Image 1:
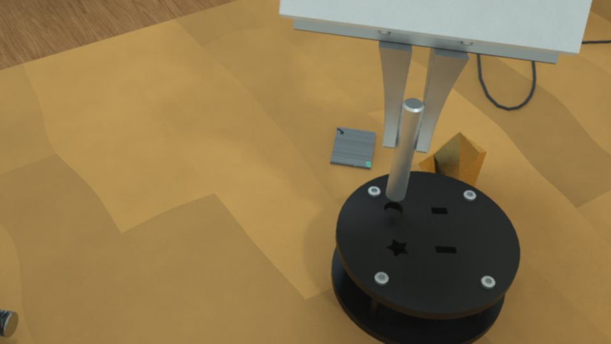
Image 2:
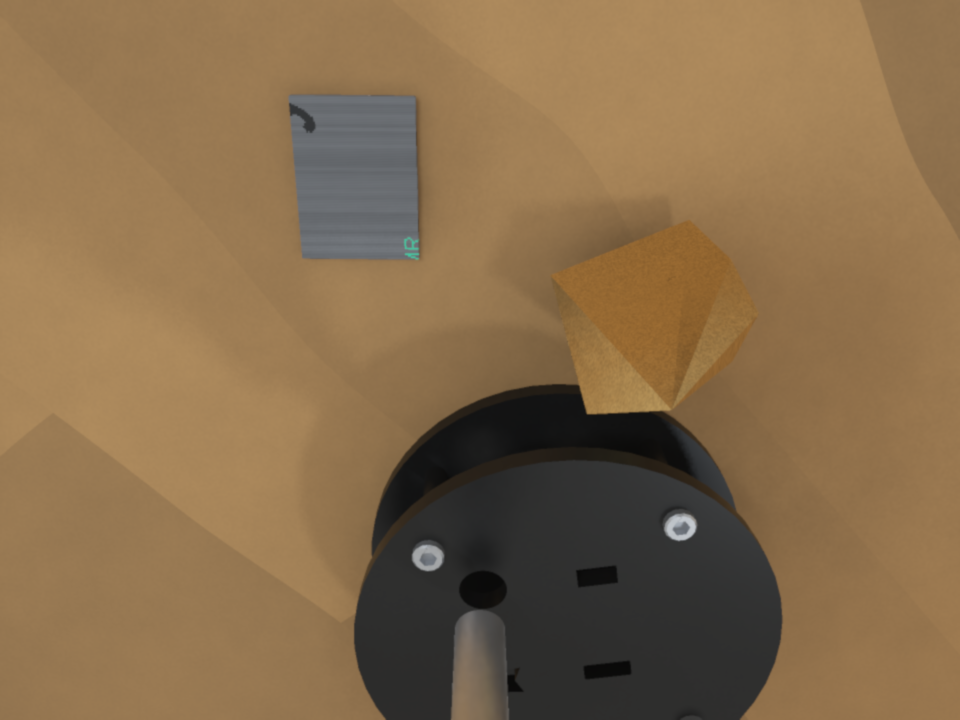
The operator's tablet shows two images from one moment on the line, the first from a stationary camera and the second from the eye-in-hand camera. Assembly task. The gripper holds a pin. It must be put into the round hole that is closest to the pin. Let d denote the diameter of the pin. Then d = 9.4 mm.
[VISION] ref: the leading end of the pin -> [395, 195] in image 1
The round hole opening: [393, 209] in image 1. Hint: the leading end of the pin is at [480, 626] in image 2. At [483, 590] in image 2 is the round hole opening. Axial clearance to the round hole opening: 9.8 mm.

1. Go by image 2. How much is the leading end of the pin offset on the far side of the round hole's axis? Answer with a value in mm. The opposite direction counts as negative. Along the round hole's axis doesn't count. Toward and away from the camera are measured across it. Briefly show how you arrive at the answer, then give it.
Image 2: tip at [480, 626], round hole at [483, 590]
Image 1: tip at [395, 195], round hole at [393, 209]
Let g be the gap along the axis, d the offset away from image 2's camera, and s the offset to the right in image 2
s ≈ -0.6 mm
In image 2 it looks 6.5 mm out along the axis: 0.64 g + 0.77 d = 6.5
In image 1 it looks 6.5 mm out along the axis: 0.69 g - 0.73 d + 0.06 s = 6.5
Solving: g = 9.8 mm, d = 0.3 mm
Final answer: 0.3
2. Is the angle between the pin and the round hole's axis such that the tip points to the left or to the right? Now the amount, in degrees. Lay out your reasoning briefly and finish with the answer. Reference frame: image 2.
Tip at [480, 626]
10 mm back along its center line: [480, 666]
If it were straight, that would be at [480, 666]
The difference has a component of 0.0 px to the right
At about 5.67 px/mm, that's 0.0 / 5.67 = 0.0 mm
Its rear end leans asin(0.0 / 10) = 0° that way
Final answer: 0°
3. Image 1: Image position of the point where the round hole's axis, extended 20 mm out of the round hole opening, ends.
[399, 180]
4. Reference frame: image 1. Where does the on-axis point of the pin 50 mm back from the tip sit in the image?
[411, 117]
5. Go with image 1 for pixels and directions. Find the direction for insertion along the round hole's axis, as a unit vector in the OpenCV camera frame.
[-0.05, 0.71, 0.70]
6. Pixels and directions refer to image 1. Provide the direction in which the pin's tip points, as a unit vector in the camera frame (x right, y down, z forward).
[-0.05, 0.71, 0.70]
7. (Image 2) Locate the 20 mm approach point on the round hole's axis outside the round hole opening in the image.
[483, 666]
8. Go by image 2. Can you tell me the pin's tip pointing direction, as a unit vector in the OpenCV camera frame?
[0.00, -0.40, 0.92]
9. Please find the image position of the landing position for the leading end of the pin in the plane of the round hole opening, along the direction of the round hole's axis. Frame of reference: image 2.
[480, 591]
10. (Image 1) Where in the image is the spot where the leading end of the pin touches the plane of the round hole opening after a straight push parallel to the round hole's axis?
[392, 209]
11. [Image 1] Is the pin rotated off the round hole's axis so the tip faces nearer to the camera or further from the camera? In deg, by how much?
0°
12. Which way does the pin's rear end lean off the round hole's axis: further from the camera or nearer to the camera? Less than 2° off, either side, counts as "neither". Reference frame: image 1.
neither
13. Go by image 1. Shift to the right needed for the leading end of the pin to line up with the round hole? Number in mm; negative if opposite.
0.6
